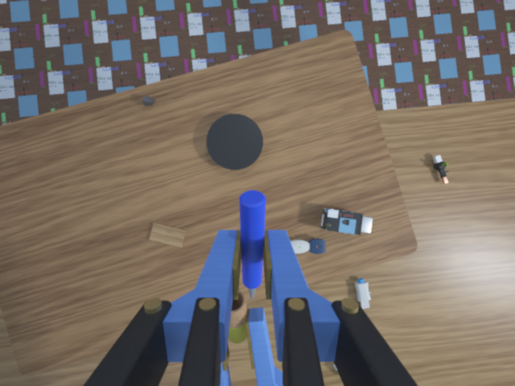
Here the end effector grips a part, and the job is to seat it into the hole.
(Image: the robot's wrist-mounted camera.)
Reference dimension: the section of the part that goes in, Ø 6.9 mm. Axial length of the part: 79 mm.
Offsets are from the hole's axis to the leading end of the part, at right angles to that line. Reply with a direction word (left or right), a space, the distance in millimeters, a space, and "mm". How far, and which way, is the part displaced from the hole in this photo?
right 12 mm
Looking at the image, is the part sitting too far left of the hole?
No
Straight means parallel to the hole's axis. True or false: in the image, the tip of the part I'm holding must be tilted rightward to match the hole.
True
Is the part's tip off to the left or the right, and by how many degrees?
The left, 2°
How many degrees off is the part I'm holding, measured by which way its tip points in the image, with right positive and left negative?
-2°
